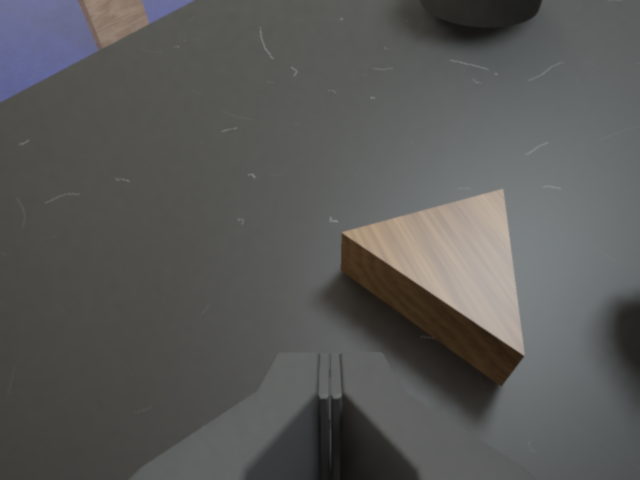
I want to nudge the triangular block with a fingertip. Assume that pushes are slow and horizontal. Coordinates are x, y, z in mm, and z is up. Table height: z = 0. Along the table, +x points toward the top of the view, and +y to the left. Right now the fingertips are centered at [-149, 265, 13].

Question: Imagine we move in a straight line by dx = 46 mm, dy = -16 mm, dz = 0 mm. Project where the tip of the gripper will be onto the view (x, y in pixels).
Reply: [381, 238]

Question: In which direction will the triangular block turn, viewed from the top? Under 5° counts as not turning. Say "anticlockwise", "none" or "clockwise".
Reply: clockwise
